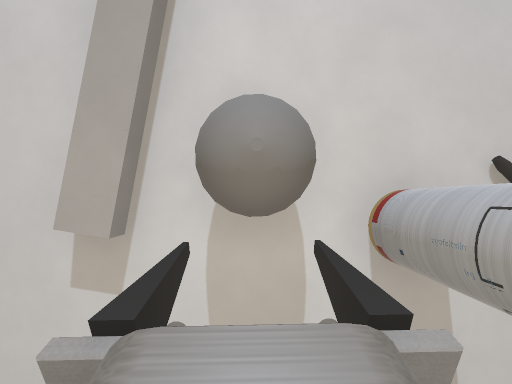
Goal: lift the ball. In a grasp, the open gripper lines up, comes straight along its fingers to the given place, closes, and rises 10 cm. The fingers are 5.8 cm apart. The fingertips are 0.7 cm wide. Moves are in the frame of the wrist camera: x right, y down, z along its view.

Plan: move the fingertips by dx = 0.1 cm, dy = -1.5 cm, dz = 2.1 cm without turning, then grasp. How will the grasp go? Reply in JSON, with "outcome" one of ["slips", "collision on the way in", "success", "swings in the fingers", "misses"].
{"outcome": "slips"}
